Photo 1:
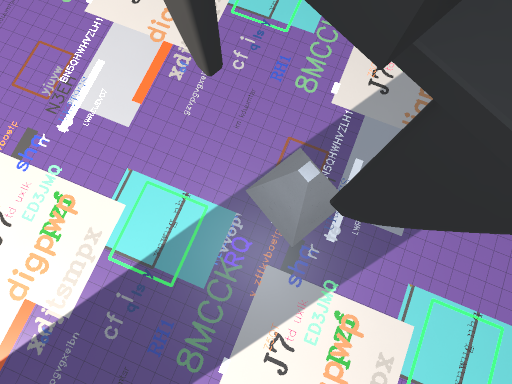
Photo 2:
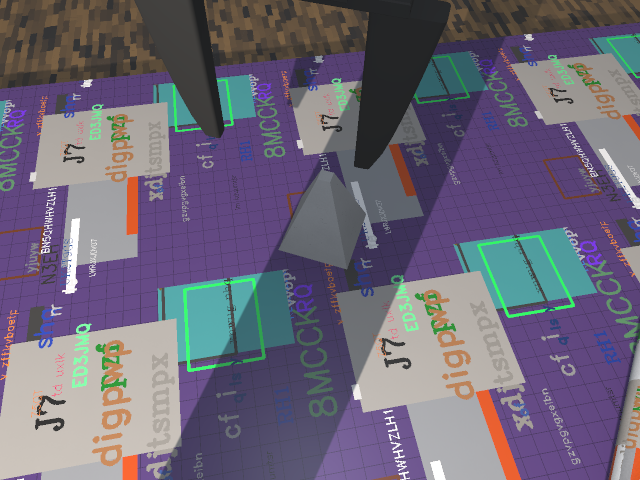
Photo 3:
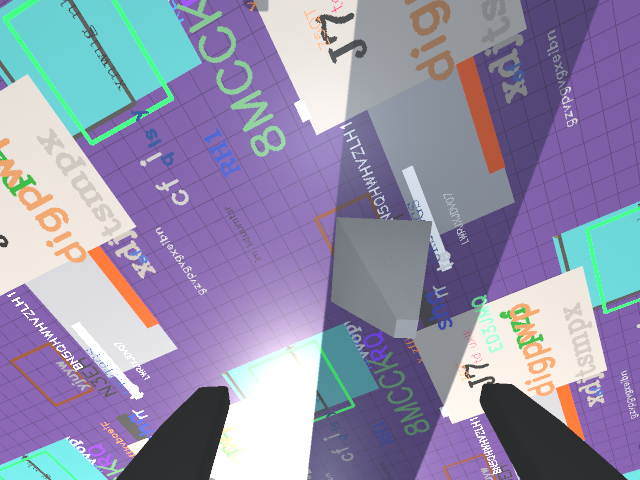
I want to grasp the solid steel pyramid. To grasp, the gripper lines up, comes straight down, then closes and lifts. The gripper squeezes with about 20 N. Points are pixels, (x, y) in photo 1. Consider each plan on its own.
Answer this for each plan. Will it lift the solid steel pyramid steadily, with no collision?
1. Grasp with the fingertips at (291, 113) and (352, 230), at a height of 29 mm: No.
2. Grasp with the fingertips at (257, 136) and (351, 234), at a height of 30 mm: Yes.
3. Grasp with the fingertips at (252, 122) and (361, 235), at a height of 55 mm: No.
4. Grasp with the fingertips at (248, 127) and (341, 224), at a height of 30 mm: Yes.
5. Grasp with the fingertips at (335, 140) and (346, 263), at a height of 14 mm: No.
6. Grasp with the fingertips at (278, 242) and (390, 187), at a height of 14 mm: No.
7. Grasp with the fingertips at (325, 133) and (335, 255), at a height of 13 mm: No.
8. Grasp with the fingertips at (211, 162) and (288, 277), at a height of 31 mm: No.
